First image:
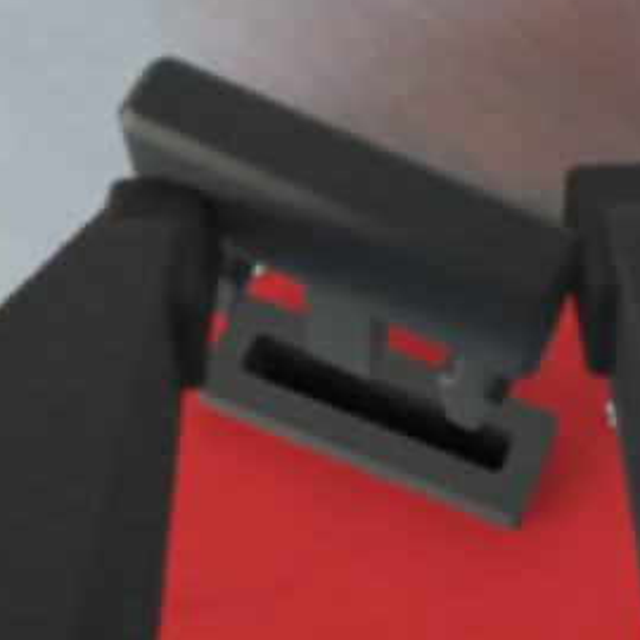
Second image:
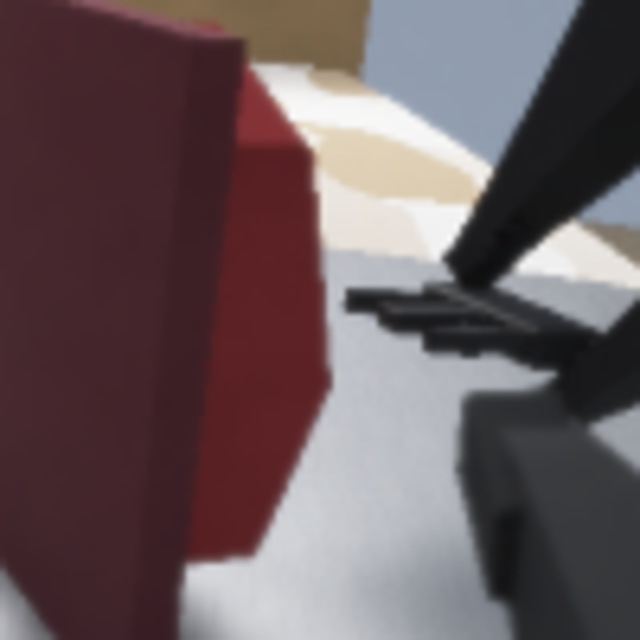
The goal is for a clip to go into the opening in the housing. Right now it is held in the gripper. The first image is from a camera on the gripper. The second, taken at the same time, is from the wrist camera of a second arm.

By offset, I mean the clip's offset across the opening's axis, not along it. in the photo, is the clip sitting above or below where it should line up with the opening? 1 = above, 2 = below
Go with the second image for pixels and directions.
1

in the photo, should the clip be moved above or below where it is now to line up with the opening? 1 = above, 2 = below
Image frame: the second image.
2

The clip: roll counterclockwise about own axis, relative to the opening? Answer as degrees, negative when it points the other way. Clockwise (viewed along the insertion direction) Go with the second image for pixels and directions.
-3

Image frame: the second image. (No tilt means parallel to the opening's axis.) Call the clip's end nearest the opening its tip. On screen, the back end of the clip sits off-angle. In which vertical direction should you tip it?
Up

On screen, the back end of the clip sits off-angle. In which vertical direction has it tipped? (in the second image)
Down

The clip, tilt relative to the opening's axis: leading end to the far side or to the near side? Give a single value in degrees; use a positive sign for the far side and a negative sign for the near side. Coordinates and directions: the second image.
0

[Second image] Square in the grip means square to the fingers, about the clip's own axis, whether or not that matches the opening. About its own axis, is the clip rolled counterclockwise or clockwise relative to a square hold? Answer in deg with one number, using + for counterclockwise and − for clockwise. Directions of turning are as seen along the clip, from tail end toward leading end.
-27

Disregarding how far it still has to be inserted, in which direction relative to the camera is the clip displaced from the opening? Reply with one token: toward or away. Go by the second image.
toward

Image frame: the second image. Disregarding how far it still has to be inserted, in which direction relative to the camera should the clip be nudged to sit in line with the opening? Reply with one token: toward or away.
away
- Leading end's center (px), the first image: [347, 349]
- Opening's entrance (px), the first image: [376, 401]
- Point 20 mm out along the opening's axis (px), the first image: [372, 337]
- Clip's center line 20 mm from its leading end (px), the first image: [347, 252]
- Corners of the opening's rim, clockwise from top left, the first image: [257, 330], [516, 433], [500, 474], [238, 369]
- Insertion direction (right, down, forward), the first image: [-0.01, 0.39, 0.92]
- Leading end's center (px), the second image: [387, 319]
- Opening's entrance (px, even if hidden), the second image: [217, 359]
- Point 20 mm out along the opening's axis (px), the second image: [328, 353]
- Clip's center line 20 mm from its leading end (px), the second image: [484, 322]
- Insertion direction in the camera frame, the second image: [-0.87, 0.10, -0.48]
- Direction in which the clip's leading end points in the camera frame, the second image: [-0.88, 0.04, -0.48]
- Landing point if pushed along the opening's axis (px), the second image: [222, 325]
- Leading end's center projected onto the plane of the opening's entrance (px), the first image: [358, 445]

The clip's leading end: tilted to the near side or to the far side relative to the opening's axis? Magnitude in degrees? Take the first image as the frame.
2° to the near side
